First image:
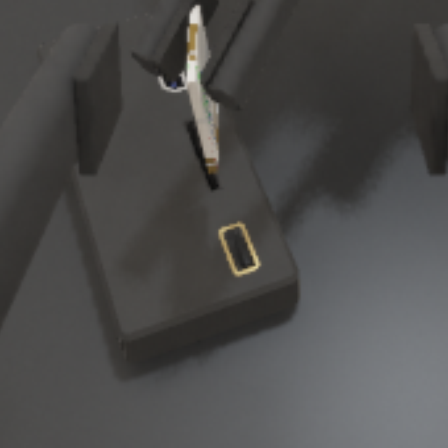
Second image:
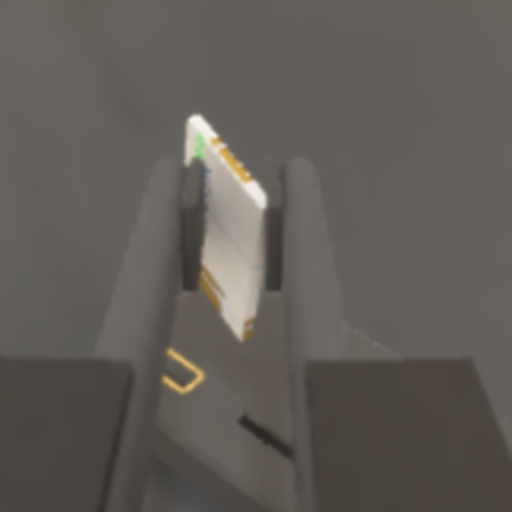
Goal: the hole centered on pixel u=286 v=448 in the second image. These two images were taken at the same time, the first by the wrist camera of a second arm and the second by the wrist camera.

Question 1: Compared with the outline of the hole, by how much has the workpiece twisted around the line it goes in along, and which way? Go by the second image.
Clockwise, 18°.
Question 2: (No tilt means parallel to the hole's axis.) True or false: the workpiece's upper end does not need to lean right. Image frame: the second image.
true
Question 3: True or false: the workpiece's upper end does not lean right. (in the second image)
false
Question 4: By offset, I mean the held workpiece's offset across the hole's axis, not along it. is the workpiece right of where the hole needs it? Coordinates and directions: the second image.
no
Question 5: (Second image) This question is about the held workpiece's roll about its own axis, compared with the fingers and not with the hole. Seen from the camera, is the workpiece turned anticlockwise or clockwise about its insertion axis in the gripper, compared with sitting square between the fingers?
Anticlockwise
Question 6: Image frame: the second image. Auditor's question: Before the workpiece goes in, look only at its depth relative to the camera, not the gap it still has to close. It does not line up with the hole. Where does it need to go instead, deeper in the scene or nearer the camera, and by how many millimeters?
Nearer the camera, 12 mm
